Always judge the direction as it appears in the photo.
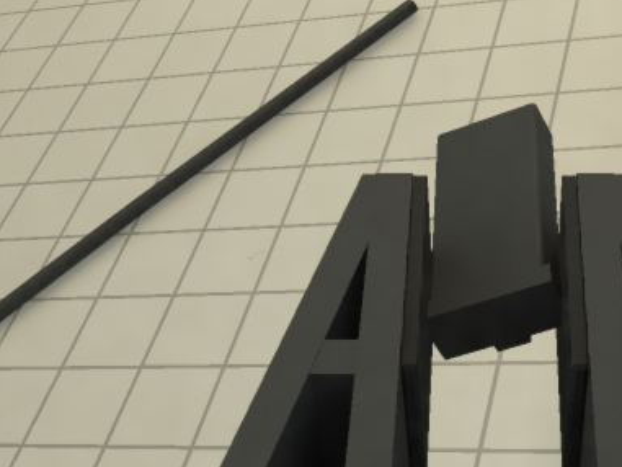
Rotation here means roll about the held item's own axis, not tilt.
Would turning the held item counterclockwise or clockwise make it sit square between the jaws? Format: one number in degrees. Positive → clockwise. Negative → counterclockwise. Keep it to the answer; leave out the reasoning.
23
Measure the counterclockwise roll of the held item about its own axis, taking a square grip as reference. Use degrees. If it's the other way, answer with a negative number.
23
